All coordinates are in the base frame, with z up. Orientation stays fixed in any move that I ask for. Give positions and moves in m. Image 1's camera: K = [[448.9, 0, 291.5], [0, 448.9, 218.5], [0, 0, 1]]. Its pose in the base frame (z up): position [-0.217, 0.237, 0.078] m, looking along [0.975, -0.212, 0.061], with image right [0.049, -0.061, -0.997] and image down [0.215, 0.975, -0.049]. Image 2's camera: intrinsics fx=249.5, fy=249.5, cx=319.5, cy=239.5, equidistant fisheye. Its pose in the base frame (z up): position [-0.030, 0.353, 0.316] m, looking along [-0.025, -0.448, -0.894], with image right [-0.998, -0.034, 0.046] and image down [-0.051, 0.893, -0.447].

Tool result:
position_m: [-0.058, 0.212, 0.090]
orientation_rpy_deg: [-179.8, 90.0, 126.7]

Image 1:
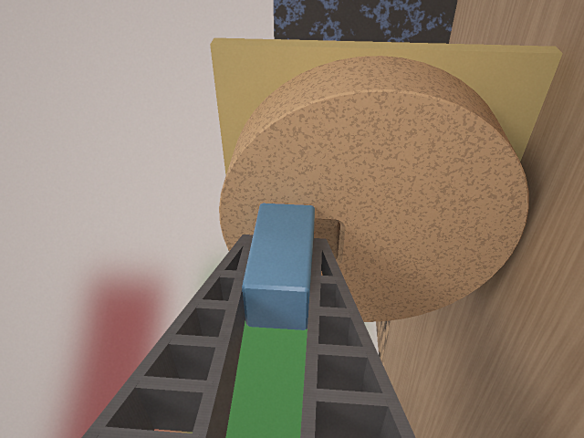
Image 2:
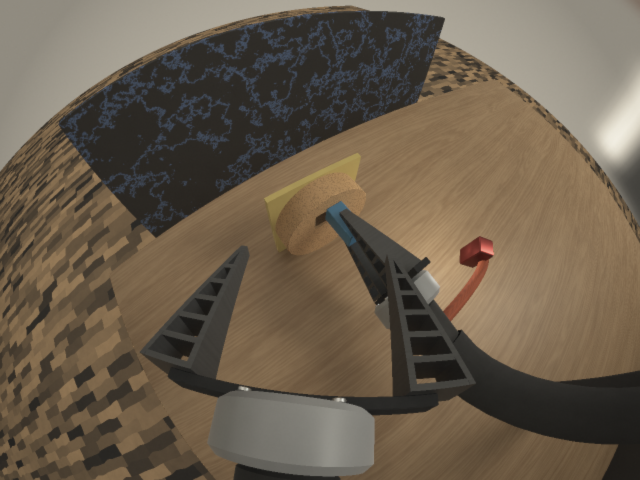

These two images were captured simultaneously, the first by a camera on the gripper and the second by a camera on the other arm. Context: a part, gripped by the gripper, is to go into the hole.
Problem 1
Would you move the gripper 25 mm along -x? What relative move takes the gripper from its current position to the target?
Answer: [-0.025, 0.000, 0.000]
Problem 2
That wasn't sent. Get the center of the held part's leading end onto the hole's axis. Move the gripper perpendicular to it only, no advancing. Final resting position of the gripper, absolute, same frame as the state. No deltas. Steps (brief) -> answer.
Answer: Now at [-0.058, 0.212, 0.090]
Move by [0.008, 0.006, -0.009]
x: -0.058 + 0.008 = -0.050
y: 0.212 + 0.006 = 0.218
z: 0.090 - 0.009 = 0.081
Final answer: [-0.050, 0.218, 0.081]
